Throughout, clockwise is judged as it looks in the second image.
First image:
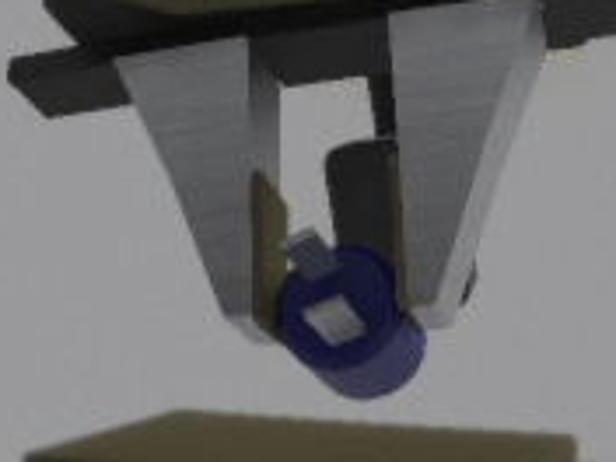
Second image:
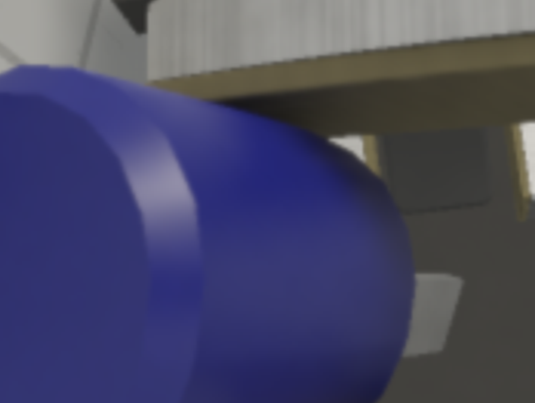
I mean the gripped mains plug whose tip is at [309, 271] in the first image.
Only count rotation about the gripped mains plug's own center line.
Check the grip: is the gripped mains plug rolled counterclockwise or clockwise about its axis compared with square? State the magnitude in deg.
clockwise, 18.2 degrees
